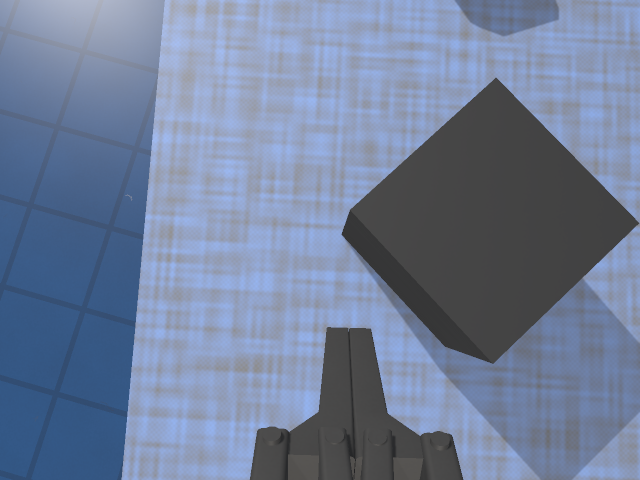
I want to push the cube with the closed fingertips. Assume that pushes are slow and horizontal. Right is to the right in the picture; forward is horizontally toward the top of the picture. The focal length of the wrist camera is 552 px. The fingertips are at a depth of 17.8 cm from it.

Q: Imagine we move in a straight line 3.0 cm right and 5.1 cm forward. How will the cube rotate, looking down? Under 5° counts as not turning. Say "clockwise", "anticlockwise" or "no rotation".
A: clockwise

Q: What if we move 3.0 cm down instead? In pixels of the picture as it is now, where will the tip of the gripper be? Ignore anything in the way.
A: [343, 343]

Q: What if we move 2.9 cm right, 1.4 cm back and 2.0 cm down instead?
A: [425, 385]

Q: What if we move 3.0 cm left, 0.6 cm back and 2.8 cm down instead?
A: [262, 359]
